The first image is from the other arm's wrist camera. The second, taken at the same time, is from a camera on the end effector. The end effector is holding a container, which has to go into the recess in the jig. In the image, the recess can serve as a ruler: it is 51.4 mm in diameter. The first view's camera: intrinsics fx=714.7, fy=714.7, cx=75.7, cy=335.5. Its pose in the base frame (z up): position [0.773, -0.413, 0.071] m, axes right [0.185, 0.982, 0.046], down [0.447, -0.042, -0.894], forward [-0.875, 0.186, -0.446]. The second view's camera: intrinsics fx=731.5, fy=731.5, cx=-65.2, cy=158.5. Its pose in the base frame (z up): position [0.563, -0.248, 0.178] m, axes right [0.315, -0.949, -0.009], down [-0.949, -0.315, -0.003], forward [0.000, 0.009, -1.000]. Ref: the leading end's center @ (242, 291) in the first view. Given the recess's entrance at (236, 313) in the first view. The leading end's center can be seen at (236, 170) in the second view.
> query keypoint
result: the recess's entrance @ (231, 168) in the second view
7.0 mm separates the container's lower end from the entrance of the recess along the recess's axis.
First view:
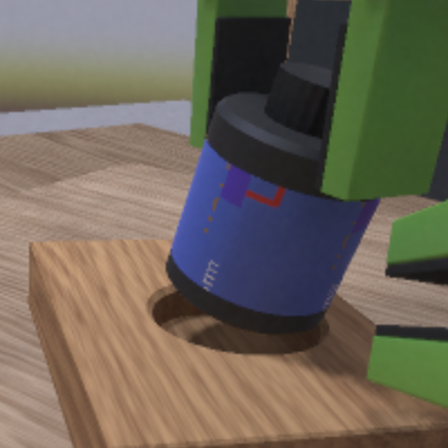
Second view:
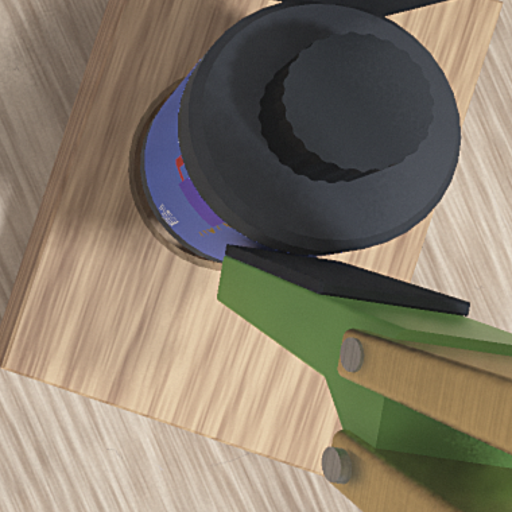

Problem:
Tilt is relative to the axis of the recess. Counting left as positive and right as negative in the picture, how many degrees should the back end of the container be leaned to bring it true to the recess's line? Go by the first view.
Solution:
11°
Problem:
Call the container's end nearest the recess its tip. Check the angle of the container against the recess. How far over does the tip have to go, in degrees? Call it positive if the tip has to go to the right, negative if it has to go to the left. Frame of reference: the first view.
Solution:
+11°
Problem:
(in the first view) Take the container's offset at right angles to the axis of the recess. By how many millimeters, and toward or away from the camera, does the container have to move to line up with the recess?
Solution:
1.4 mm toward the camera.
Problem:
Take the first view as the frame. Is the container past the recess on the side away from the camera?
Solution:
Yes
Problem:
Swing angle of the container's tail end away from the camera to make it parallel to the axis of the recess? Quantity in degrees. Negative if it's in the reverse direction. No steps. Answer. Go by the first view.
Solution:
+5
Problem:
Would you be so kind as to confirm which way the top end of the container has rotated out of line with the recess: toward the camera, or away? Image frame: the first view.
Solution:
Toward
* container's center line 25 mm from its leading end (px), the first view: (271, 217)
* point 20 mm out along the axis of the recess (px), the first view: (245, 252)
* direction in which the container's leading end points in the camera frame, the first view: [-0.21, 0.81, 0.55]
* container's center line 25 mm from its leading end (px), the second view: (272, 149)
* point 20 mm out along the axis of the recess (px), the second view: (264, 169)
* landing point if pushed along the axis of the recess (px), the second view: (226, 169)
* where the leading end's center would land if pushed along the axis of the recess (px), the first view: (238, 311)
